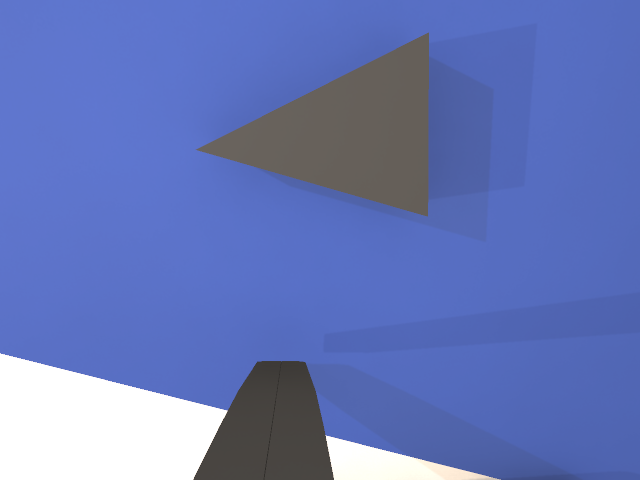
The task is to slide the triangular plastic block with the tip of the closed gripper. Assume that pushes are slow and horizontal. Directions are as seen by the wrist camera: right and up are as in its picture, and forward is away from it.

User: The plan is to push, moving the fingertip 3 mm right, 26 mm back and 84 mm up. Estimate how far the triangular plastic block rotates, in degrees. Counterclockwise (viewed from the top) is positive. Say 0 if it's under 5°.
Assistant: -49

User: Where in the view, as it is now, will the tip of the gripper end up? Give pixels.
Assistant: (282, 75)

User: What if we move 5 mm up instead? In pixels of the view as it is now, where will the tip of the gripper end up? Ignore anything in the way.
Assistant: (281, 353)

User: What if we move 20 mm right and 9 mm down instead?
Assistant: (342, 396)
